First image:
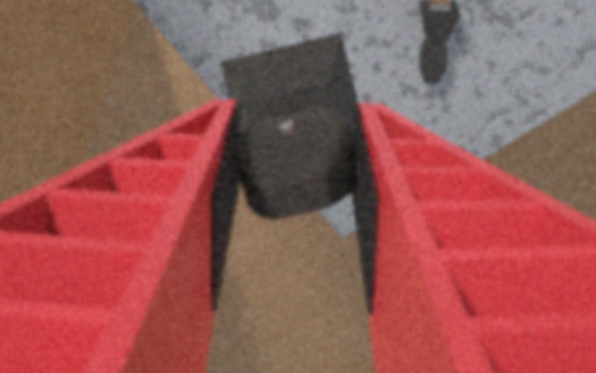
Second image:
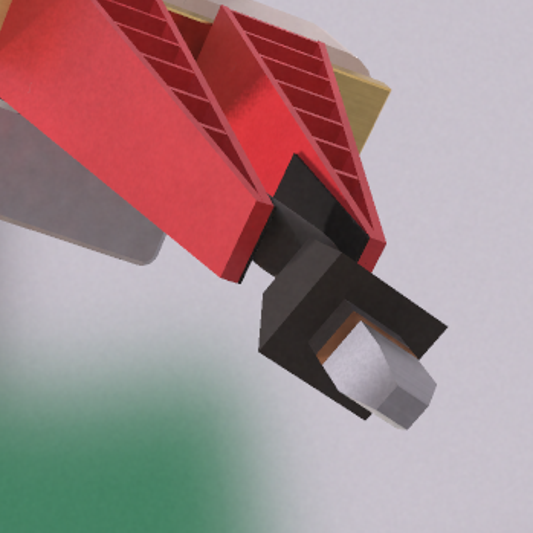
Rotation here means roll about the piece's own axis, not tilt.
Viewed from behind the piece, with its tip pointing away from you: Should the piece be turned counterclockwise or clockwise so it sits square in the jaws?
clockwise
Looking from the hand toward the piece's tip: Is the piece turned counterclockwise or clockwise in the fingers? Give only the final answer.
counterclockwise
